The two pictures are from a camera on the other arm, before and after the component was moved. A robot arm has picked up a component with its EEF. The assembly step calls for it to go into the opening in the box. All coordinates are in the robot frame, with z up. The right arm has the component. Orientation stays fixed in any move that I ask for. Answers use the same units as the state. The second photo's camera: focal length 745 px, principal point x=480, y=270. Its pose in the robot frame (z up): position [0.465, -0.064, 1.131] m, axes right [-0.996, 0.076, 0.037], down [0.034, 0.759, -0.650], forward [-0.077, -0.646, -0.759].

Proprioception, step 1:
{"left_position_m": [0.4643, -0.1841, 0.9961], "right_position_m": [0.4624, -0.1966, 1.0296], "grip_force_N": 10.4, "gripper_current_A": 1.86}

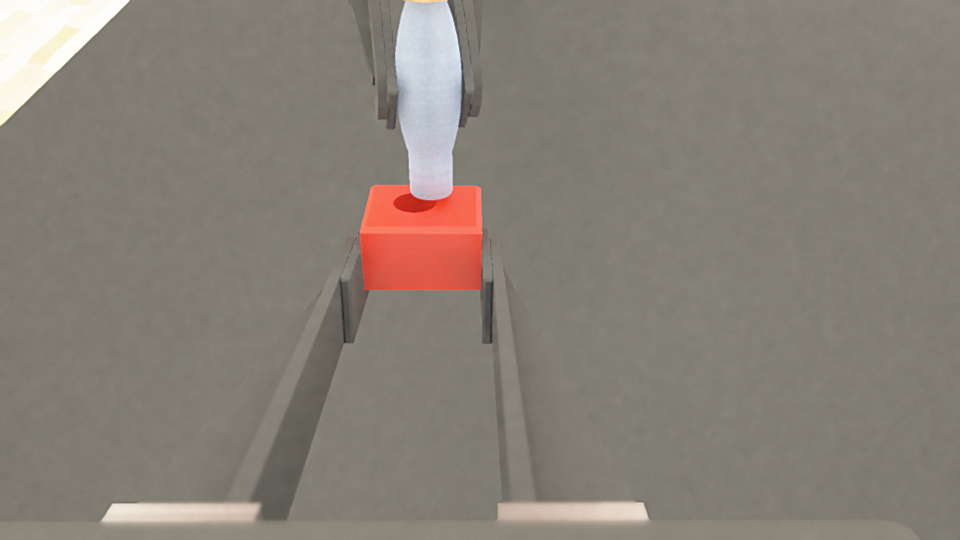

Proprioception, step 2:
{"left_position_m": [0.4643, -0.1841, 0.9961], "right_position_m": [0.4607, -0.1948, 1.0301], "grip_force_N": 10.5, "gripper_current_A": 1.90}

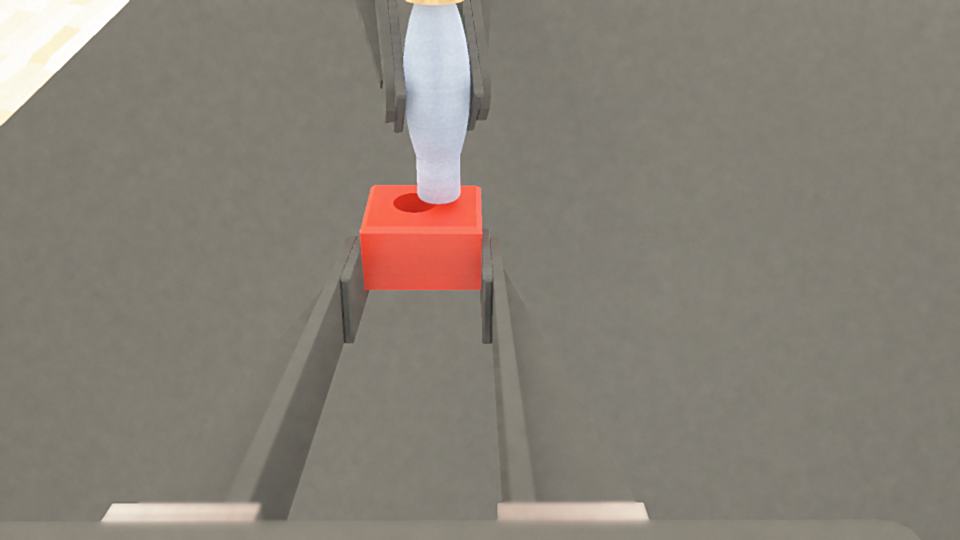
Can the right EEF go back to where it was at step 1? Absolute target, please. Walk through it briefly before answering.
Now at [0.4607, -0.1948, 1.0301]
Move by [0.0017, -0.0018, -0.0005]
x: 0.4607 + 0.0017 = 0.4624
y: -0.1948 - 0.0018 = -0.1966
z: 1.0301 - 0.0005 = 1.0296
=> [0.4624, -0.1966, 1.0296]
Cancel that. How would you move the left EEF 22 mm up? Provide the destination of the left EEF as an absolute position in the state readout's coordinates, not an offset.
[0.4643, -0.1841, 1.0181]
